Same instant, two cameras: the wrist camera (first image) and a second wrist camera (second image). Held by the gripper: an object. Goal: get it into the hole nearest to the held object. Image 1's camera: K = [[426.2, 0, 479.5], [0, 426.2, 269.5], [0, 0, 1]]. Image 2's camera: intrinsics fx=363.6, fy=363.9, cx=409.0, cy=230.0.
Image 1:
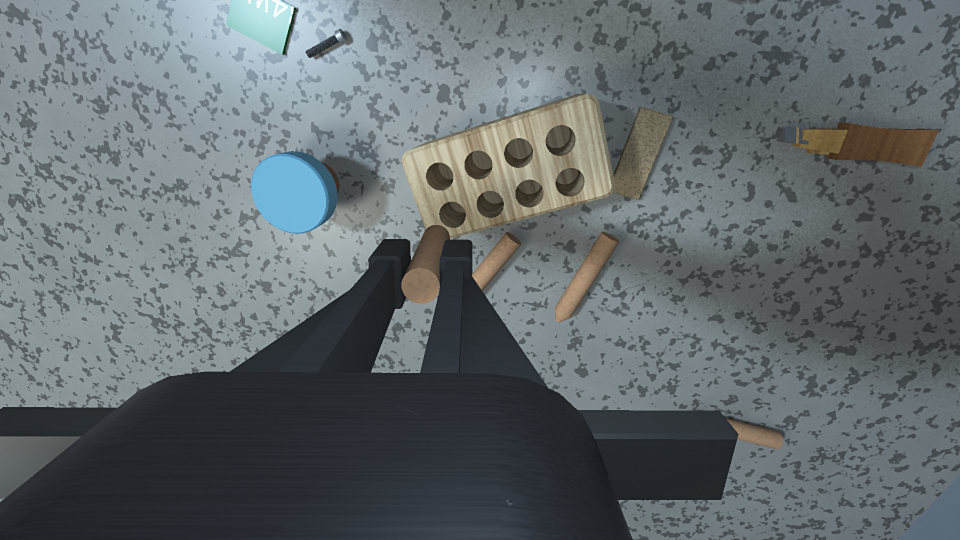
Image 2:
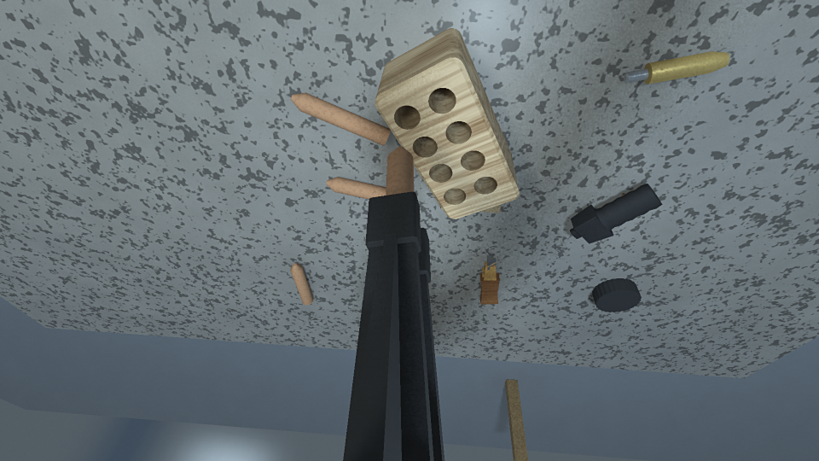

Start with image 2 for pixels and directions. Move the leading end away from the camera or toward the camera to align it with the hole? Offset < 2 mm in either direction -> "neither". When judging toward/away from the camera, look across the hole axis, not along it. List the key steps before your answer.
Image 2: leading end at (400, 149), hole at (407, 117)
Image 1: leading end at (437, 233), hole at (452, 214)
Let g be the gap along the axis, d the offset away from image 2's camera, and s the offset to the right in image 2
s ≈ -1.0 mm
In image 2 it looks 13.7 mm out along the axis: 0.5 g + 0.87 d = 13.7
In image 1 it looks -0.9 mm across the axis (right is positive): 0.97 d - 0.22 s = -0.9
Solving: g = 29.4 mm, d = -1.2 mm
Answer: neither
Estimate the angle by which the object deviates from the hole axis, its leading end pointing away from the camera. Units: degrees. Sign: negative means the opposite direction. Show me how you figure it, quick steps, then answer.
If it were straight, the object would be seen about 35° from end-on
It's seen about 40° from end-on
Its back end leans 40 - 35 = 5° away from the camera, so its leading end points toward the camera
Answer: -5
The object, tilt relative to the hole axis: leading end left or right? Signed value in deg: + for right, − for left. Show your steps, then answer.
Leading end at (400, 149)
20 mm back along its center line: (400, 181)
If it were straight, that would be at (396, 177)
The difference has a component of 4.4 px right
At about 2.43 px/mm, that's 4.4 / 2.43 = 1.8 mm
Its back end leans asin(1.8 / 20) = 5° that way, so its leading end points left
Answer: -5
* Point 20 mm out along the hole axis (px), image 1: (445, 226)
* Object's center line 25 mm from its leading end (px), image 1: (432, 250)
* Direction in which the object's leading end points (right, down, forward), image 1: [-0.01, -0.33, 0.94]
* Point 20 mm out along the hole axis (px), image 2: (404, 139)
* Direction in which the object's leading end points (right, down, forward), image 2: [-0.01, -0.80, 0.60]
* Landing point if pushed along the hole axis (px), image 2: (405, 115)
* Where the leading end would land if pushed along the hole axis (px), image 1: (449, 215)
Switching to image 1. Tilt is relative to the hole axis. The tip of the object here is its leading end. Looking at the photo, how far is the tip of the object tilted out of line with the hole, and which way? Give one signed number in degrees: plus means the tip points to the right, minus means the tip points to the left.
-7°
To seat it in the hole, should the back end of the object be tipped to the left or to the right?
left
